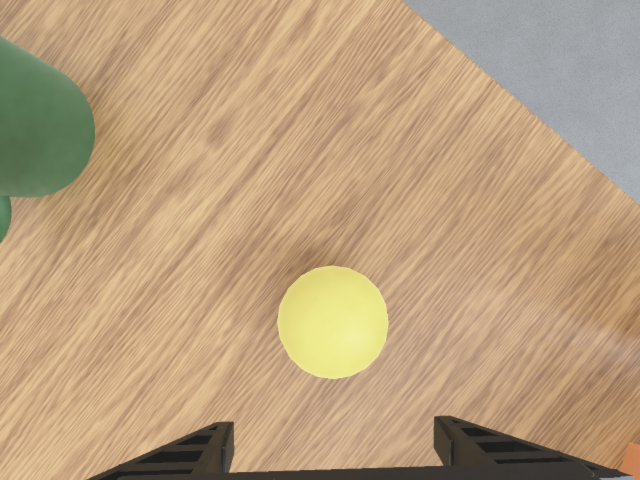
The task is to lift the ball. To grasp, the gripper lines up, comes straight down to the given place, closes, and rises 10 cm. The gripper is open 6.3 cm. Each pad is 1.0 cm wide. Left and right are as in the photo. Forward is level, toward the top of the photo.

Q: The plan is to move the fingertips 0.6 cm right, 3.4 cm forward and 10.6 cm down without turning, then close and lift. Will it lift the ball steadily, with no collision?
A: No.
